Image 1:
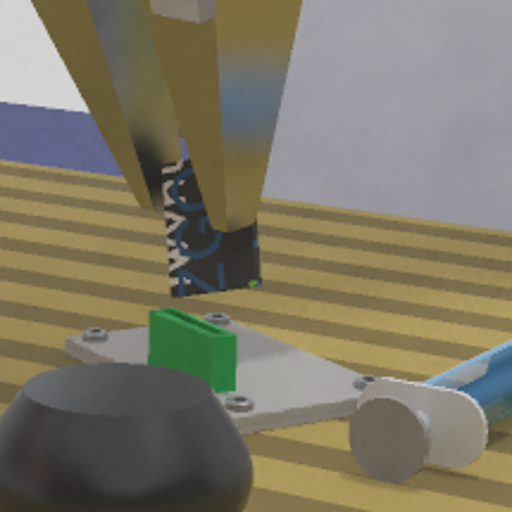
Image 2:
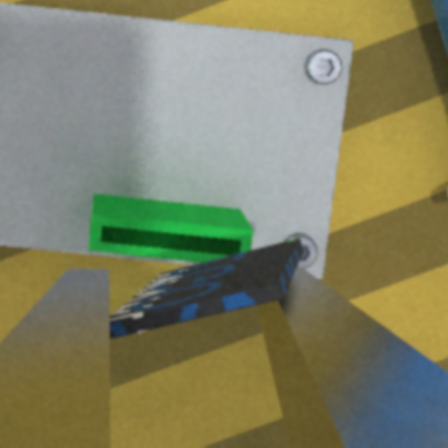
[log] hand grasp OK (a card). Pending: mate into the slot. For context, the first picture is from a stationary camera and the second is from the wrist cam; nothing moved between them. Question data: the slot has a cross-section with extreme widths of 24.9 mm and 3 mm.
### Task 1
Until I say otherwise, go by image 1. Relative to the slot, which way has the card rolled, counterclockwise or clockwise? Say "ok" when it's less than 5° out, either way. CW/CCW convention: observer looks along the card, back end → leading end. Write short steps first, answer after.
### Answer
Across its leading end, its midline runs from (173, 297) to (259, 285)
Matched to the slot, that would run from (189, 298) to (243, 285)
So it's rolled about 25° counterclockwise
=> Counterclockwise
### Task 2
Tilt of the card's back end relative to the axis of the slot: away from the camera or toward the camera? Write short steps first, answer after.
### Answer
If it were straight, the card would be seen about 76° from end-on
It's seen about 96° from end-on
Its back end leans 96 - 76 = 20° away from the camera, so its leading end points toward the camera
=> Away
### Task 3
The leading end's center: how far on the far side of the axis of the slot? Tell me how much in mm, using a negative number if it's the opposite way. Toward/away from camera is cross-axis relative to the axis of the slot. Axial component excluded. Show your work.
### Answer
Image 1: leading end at (216, 291), slot at (192, 321)
Image 2: leading end at (231, 261), slot at (170, 241)
Let g be the gap along the axis, d the offset away from image 1's camera, and s the offset to the right in image 1
s ≈ 5.4 mm
In image 1 it looks 7.0 mm out along the axis: 0.97 g + 0.25 d = 7.0
In image 2 it looks 5.5 mm out along the axis: 0.32 g - 0.75 d - 0.57 s = 5.5
Solving: g = 9.2 mm, d = -7.5 mm
=> -7.5
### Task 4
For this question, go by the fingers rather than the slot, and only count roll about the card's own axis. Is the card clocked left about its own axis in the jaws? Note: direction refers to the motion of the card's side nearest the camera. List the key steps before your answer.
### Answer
Across its leading end, its midline runs from (173, 297) to (259, 285)
Square in the fingers, that would run from (184, 298) to (249, 285)
So it's rolled about 18° right
=> No
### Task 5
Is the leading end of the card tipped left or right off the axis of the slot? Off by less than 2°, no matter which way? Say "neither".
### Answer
Right
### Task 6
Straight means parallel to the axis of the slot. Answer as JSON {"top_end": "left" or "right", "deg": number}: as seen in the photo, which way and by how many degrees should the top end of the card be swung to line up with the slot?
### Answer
{"top_end": "right", "deg": 6}
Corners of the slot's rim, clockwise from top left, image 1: (160, 310), (170, 309), (225, 332), (214, 334)
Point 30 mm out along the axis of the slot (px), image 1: (195, 197)
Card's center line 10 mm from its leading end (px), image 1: (212, 249)
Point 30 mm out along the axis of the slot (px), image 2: (189, 311)
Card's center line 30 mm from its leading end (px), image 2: (191, 308)
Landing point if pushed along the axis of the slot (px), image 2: (222, 243)
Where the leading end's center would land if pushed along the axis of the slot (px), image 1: (215, 329)
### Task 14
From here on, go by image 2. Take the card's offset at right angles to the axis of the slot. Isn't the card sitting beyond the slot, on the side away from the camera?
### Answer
Yes
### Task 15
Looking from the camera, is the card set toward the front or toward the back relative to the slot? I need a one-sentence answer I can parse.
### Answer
It is set toward the back.
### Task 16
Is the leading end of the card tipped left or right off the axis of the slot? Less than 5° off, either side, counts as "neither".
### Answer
Right
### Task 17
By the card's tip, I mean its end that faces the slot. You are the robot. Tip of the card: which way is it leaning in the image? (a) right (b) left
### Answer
a
